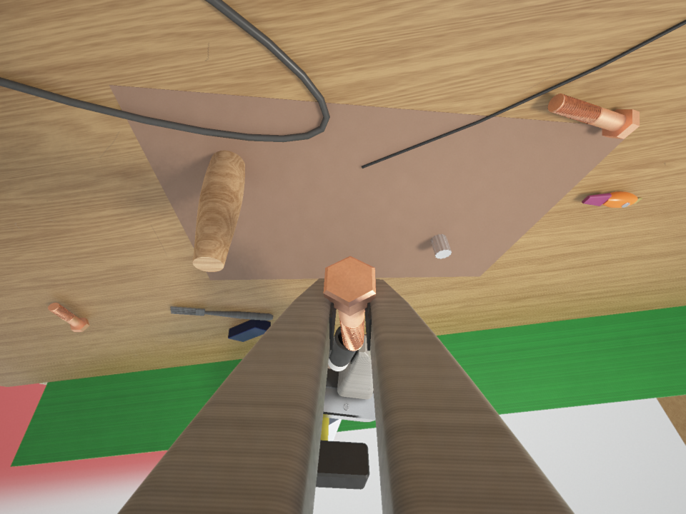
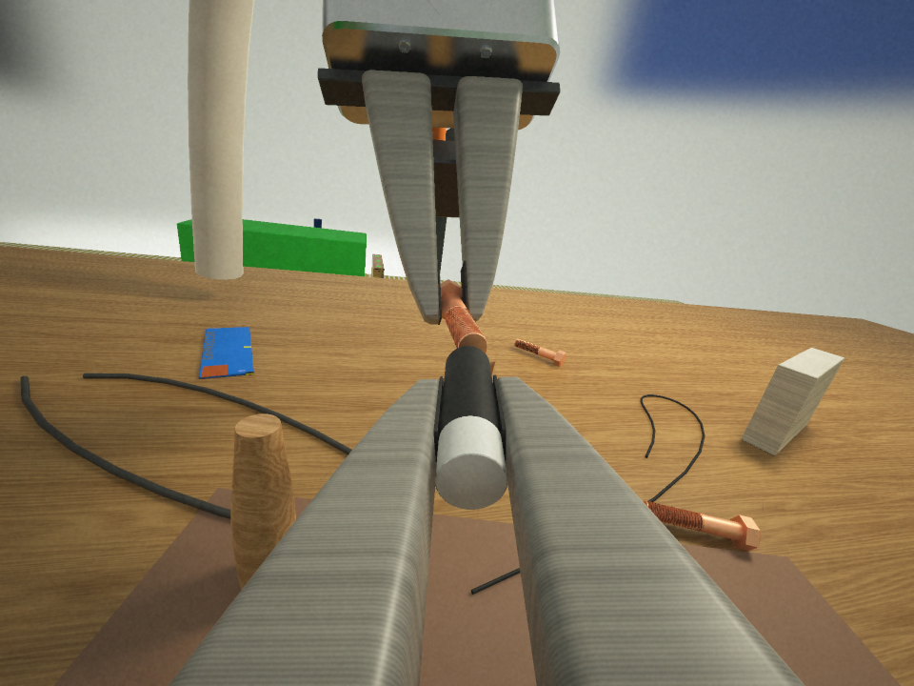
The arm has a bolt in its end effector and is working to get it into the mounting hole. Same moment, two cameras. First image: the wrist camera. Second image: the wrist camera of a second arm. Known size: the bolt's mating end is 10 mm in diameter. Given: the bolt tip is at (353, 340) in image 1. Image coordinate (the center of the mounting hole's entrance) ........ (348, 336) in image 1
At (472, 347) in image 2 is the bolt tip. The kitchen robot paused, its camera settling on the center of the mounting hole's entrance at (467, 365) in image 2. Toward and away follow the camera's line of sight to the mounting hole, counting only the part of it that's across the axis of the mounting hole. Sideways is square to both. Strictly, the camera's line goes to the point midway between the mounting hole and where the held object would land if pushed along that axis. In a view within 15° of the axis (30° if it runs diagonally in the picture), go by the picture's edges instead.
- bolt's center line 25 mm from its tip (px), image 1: (352, 320)
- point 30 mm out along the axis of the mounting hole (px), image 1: (358, 314)
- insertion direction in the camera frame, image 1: [-0.12, 0.54, 0.84]
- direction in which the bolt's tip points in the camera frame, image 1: [0.05, 0.56, 0.83]
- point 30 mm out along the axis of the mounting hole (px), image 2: (466, 330)
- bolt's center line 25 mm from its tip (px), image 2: (459, 321)
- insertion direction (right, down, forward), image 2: [-0.01, 0.39, -0.92]
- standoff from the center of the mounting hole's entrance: 6 mm
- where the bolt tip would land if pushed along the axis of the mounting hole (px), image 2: (473, 355)
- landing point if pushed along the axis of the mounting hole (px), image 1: (351, 344)

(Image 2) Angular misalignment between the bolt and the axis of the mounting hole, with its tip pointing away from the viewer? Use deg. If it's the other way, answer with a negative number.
0

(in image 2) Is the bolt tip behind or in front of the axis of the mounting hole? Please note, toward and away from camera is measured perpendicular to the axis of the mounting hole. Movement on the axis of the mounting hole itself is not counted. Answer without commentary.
in front

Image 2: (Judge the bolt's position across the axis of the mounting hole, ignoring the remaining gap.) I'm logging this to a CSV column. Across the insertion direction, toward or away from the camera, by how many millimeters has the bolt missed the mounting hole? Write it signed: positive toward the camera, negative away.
4

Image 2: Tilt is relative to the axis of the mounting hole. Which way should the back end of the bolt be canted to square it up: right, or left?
It should be canted right.

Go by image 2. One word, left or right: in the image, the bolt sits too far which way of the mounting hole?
right

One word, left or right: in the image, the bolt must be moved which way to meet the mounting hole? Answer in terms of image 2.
left
